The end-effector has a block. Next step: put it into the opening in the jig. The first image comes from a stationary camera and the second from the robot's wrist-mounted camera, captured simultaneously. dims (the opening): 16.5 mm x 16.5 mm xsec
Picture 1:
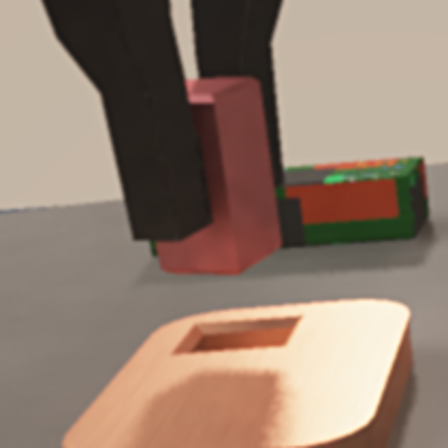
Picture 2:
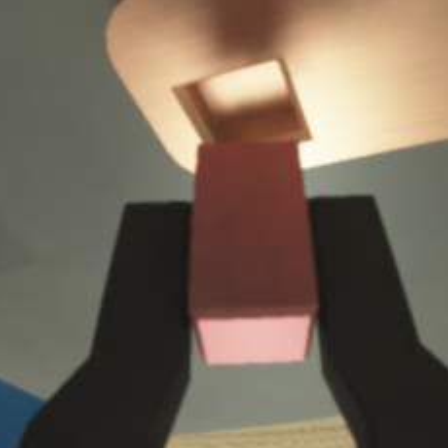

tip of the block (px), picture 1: (222, 262)
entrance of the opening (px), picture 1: (238, 334)
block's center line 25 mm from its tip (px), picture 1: (199, 113)
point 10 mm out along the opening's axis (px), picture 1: (230, 277)
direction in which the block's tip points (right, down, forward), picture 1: [0.11, 0.90, 0.42]
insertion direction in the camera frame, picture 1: [0.11, 0.92, 0.37]
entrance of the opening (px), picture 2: (245, 114)
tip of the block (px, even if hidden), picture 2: (248, 171)
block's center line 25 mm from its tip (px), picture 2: (253, 312)
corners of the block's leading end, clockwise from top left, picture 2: (204, 143), (291, 140), (288, 197), (210, 199)
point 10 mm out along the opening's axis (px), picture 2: (243, 156)
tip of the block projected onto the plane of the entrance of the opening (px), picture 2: (250, 117)
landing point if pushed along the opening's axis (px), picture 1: (233, 336)
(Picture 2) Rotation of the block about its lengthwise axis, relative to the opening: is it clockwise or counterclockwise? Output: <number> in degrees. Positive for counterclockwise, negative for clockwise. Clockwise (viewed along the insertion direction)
-18
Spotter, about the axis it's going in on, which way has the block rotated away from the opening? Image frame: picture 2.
Clockwise
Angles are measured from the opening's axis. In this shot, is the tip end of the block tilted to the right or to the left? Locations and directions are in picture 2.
It's tilted to the left.
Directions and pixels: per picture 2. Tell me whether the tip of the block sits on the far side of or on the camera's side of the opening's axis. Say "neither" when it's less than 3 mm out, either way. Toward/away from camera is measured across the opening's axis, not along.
neither
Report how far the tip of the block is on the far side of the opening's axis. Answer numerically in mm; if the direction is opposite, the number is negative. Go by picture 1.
0
